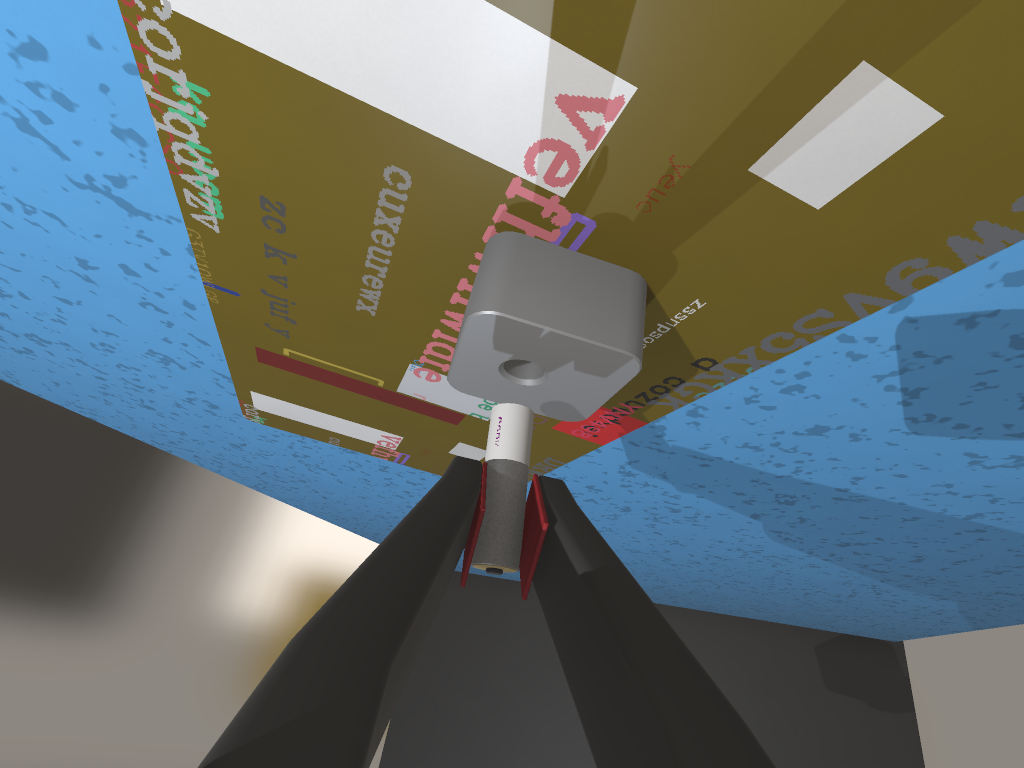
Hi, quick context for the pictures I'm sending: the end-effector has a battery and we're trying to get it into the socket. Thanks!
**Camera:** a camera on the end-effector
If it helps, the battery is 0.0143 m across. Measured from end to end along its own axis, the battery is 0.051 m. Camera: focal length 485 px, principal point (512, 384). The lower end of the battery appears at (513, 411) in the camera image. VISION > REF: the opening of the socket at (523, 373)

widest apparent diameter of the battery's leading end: 42 px
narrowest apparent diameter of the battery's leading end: 18 px
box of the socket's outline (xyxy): [502, 362, 544, 383]
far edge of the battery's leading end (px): (511, 419)
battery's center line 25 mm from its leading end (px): (504, 484)
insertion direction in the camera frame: [0.18, -0.87, 0.46]
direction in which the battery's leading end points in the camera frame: [0.11, -0.88, 0.46]
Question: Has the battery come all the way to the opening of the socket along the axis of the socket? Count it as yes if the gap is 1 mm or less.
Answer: no
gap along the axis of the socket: 15.2 mm
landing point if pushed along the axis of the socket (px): (520, 372)
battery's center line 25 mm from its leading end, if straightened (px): (498, 483)
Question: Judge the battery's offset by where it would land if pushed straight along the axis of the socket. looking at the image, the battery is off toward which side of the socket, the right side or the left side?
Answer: the left side
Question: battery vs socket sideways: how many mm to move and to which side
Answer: 0.9 mm, right
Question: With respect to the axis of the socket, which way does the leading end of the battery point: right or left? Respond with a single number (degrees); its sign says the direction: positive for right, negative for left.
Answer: -4
